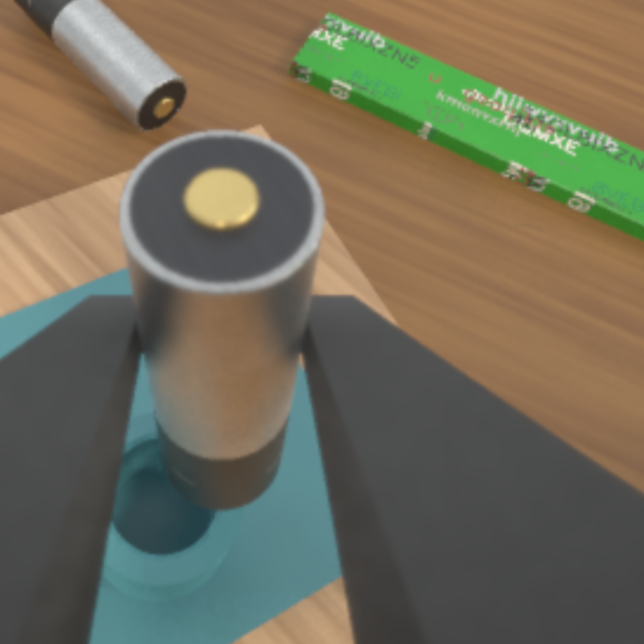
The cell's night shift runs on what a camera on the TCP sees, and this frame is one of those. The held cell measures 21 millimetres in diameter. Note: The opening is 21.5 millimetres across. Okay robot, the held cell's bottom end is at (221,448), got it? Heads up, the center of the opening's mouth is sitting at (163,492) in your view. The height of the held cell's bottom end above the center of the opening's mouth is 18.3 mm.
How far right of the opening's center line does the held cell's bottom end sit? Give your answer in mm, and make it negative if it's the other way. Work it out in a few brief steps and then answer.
Leading end at (221,448), opening at (163,492)
Gap along the axis ≈ 18.3 mm
Pushed straight in, it lands at (212,475)
Its miss has a component of 48.8 px right
Scale that way ≈ 5.17 px/mm
Offset = 48.8 / 5.17 = 9.4 mm
Final answer: +9.4
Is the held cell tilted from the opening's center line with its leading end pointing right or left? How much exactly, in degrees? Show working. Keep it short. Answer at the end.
Leading end at (221,448)
50 mm back along its center line: (221,303)
If it were straight, that would be at (261,328)
The difference has a component of 39.5 px left
At about 8.19 px/mm, that's 39.5 / 8.19 = 4.8 mm
Its upper end leans asin(4.8 / 50) = 6° that way, so its leading end points right
Final answer: right, 6 deg
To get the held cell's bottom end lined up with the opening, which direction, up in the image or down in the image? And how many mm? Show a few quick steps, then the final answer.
Leading end at (221,448), opening at (163,492)
Gap along the axis ≈ 18.3 mm
Pushed straight in, it lands at (212,475)
Its miss has a component of 18.5 px up in the image
Scale that way ≈ 5.41 px/mm
Offset = 18.5 / 5.41 = 3.4 mm
Final answer: down, 3.4 mm
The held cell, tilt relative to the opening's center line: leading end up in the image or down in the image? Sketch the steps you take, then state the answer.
Leading end at (221,448)
50 mm back along its center line: (221,303)
If it were straight, that would be at (261,328)
The difference has a component of 24.8 px up in the image
At about 7.54 px/mm, that's 24.8 / 7.54 = 3.3 mm
Its upper end leans asin(3.3 / 50) = 4° that way, so its leading end points down in the image
Final answer: down
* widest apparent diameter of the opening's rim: 118 px
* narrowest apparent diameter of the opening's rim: 112 px
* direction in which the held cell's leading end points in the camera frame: [0.00, 0.63, 0.78]
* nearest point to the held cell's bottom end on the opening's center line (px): (166,467)
